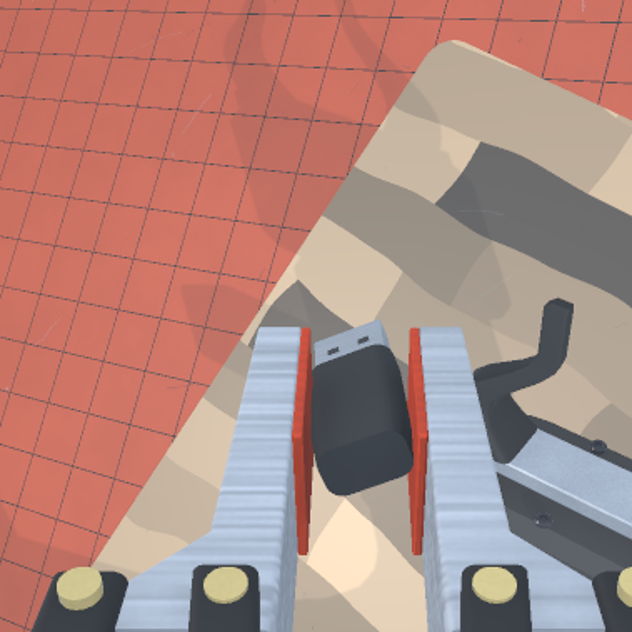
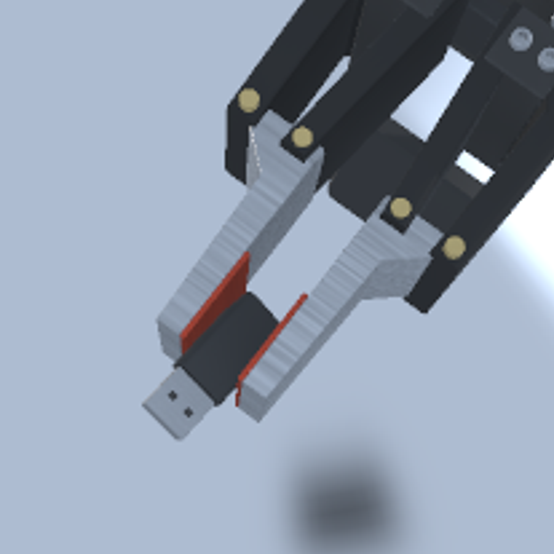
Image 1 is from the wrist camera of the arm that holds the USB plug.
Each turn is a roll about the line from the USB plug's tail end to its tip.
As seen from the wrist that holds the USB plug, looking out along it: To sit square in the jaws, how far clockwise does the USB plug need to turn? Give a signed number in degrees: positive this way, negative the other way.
21

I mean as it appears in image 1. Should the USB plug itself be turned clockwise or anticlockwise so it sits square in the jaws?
Clockwise

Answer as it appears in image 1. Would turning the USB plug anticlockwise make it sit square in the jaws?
No

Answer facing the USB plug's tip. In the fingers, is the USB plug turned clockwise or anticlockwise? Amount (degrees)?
21° clockwise
